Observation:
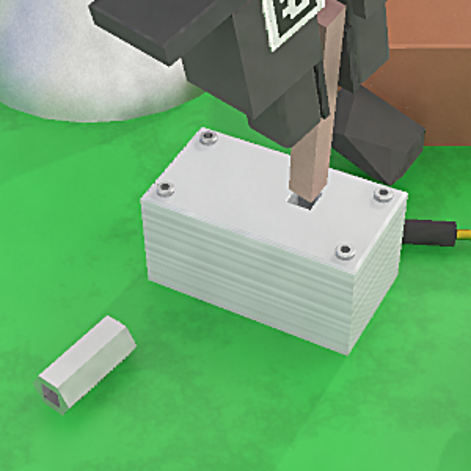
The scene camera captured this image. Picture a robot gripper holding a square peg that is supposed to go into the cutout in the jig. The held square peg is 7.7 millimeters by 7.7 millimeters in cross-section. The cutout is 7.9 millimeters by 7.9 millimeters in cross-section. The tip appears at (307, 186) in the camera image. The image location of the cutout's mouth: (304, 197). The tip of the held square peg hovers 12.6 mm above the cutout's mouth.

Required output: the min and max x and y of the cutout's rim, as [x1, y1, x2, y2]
[286, 185, 322, 209]
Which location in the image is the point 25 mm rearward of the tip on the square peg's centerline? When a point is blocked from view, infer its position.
(312, 134)
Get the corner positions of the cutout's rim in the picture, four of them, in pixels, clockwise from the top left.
(297, 185), (322, 193), (310, 209), (286, 201)
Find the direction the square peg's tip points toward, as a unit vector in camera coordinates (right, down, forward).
[0.06, 0.44, 0.90]
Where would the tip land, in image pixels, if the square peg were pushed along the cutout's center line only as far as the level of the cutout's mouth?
(306, 219)
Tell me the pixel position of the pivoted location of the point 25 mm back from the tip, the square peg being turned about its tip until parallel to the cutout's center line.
(310, 116)
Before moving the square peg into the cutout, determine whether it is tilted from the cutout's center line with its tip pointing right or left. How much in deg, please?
1° left
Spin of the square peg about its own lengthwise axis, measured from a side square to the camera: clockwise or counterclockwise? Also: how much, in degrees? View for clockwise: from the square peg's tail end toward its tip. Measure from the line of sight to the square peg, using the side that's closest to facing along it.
32° clockwise
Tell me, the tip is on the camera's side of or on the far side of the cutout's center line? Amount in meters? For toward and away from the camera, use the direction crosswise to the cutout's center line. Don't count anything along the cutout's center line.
0.0095 m to the camera's side
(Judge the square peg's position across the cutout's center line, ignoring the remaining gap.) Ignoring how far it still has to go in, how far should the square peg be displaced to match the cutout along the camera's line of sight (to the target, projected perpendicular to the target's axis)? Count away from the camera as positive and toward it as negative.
+9.5 mm
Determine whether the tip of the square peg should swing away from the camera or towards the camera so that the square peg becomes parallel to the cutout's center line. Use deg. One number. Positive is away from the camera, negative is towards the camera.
-15
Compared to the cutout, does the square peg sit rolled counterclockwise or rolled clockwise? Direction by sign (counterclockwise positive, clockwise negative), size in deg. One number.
-9
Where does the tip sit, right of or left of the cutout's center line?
Right
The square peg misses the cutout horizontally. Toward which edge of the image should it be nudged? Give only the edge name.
left
